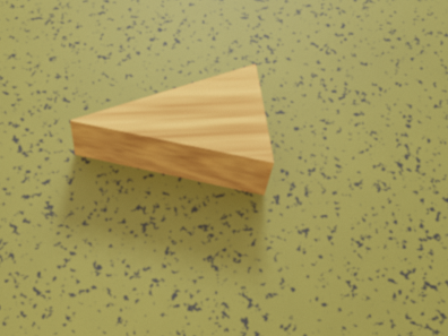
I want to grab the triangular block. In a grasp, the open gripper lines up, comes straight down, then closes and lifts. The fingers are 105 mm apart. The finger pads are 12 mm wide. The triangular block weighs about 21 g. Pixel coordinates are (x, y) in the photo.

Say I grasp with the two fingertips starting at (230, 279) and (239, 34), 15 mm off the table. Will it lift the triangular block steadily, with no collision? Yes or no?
Yes
